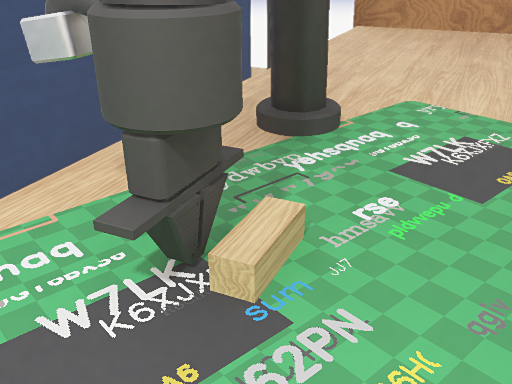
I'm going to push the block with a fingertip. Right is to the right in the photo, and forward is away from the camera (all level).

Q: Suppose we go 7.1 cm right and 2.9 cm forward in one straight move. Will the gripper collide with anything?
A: Yes.
